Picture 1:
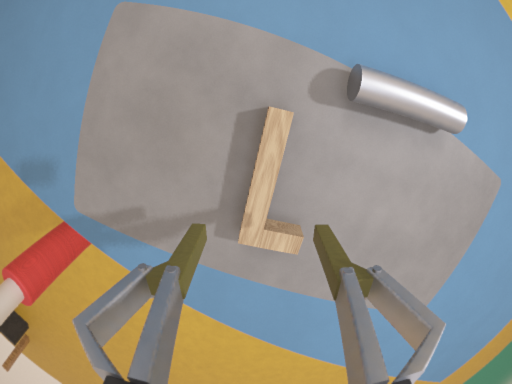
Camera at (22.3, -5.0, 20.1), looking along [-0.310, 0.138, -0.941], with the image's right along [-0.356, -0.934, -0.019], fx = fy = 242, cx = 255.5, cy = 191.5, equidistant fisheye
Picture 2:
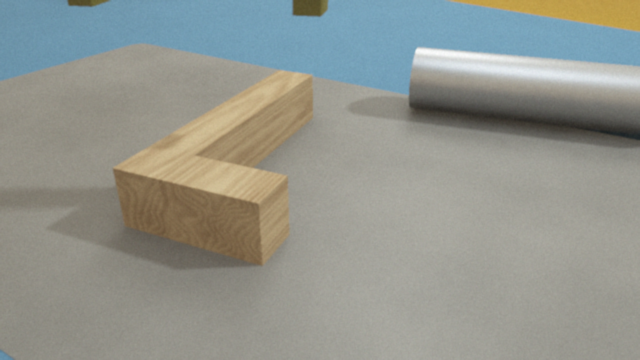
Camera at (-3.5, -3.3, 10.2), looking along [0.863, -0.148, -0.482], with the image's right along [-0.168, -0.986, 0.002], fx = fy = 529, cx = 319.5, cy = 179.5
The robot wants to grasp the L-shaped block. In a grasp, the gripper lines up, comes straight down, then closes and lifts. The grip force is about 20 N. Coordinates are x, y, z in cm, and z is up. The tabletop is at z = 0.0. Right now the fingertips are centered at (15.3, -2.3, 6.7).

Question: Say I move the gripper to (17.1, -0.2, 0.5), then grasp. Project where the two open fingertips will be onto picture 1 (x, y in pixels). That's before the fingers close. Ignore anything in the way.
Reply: (190, 187) and (269, 187)

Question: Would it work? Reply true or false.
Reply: false

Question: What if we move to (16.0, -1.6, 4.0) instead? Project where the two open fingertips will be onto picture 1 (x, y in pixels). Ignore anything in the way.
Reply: (201, 208) and (295, 209)

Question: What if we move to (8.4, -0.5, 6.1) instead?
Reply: (226, 303) and (311, 303)

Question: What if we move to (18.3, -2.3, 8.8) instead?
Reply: (174, 203) and (306, 205)

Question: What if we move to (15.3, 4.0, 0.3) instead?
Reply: (163, 218) and (233, 219)

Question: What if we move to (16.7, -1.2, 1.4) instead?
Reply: (200, 191) and (283, 191)

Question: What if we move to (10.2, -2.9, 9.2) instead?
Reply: (241, 310) and (344, 307)

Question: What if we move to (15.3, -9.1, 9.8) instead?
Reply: (319, 221) and (431, 217)

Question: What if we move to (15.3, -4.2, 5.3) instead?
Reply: (235, 214) and (335, 214)
